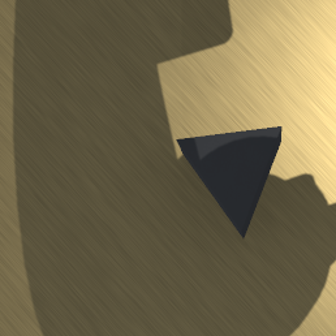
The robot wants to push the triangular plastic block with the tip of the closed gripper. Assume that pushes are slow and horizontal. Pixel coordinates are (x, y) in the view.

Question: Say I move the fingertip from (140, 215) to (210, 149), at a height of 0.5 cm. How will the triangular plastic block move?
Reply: It slides, and turns clockwise by about 50° (seen from above).
